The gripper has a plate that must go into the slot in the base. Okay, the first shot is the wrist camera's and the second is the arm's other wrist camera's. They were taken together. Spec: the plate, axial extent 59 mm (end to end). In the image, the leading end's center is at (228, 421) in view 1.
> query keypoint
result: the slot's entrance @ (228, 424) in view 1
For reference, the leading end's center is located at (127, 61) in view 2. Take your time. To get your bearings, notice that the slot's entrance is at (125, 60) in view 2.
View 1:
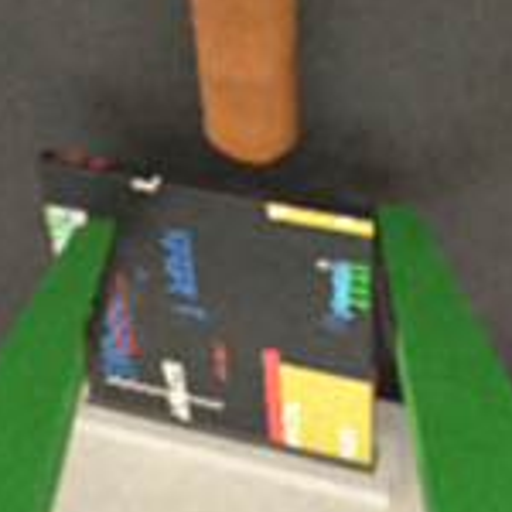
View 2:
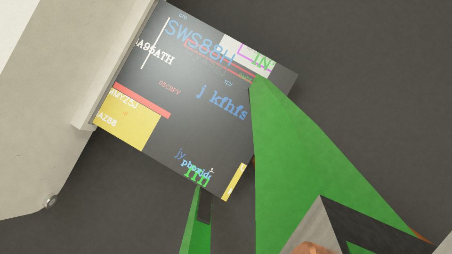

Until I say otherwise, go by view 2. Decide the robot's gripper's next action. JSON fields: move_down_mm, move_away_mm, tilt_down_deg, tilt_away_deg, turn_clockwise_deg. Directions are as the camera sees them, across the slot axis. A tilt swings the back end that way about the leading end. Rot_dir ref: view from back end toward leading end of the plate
{"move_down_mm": 0.0, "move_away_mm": -0.3, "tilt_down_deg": 0, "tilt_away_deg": -7, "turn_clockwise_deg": 0}
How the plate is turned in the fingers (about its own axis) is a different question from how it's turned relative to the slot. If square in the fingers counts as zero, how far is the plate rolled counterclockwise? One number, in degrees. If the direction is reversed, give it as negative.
-18
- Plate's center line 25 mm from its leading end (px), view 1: (217, 332)
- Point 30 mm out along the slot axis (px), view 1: (206, 333)
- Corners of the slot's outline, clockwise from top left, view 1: (95, 378), (381, 446), (374, 476), (83, 404)
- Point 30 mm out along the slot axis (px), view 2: (191, 97)
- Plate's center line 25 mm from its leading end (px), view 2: (183, 93)
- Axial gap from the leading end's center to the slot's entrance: 0.5 mm
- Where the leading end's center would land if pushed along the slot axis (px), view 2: (126, 60)
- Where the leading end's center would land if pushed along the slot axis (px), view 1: (228, 423)
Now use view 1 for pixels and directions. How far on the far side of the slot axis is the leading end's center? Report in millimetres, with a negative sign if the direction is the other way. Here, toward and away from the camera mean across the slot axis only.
+0.3
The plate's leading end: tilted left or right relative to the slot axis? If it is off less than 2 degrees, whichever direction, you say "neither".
Left
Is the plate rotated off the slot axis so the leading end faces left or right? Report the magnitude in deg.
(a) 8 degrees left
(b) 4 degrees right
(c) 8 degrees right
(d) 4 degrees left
d
